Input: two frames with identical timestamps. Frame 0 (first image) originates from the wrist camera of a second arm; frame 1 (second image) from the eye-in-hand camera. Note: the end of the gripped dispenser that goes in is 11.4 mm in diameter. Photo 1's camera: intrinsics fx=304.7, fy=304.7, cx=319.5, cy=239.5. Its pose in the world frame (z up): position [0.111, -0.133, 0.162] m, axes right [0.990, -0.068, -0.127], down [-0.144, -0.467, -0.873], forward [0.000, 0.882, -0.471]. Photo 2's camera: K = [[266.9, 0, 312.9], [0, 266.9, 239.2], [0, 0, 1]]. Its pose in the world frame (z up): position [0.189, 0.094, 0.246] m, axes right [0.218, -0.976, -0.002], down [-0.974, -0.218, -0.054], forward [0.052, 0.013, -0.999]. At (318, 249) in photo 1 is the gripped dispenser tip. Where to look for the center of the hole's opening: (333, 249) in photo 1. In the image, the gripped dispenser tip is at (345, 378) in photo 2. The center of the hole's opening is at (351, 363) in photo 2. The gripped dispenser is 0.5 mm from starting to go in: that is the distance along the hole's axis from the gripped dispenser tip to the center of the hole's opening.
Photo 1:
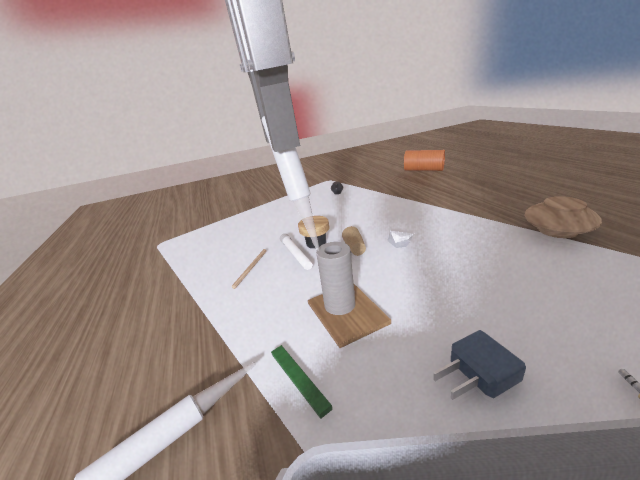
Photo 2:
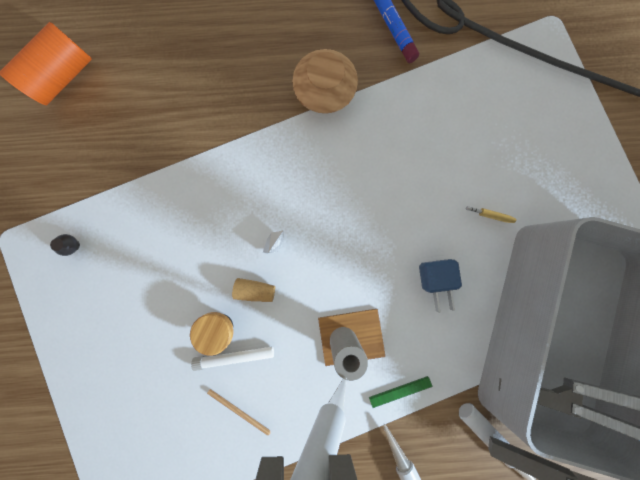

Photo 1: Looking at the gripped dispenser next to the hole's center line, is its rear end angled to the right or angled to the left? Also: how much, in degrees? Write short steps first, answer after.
Tip at (318, 249)
50 mm back along its center line: (295, 181)
If it were straight, that would be at (307, 181)
The difference has a component of 13.7 px to the left
At about 1.53 px/mm, that's 13.7 / 1.53 = 9.0 mm
Its rear end leans asin(9.0 / 50) = 10° that way, so its tip points to the right
So: left, 10°
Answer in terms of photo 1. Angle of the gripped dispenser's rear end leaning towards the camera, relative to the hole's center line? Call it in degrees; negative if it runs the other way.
-16
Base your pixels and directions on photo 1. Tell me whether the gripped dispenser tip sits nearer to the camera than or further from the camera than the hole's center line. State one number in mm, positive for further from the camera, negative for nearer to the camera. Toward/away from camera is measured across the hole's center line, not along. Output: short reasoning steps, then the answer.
Photo 1: tip at (318, 249), hole at (333, 249)
Photo 2: tip at (345, 378), hole at (351, 363)
Let g be the gap along the axis, d the offset away from photo 1's camera, and s the offset to the right in photo 1
s ≈ -10.5 mm
In photo 1 it looks 1.3 mm out along the axis: 0.86 g + 0.5 d + 0.01 s = 1.3
In photo 2 it looks -7.2 mm across the axis (right is positive): -0.85 d + 0.53 s = -7.2
Solving: g = 0.5 mm, d = 1.9 mm
So: 1.9
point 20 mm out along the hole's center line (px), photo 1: (329, 224)
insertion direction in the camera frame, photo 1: [0.13, 0.87, 0.47]
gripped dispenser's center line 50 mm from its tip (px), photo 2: (327, 431)
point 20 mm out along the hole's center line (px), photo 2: (355, 376)
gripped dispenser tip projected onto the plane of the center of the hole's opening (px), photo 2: (345, 377)
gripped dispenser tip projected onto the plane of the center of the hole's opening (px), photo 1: (318, 250)
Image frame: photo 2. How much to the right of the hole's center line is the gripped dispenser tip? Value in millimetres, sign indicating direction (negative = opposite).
-6.9
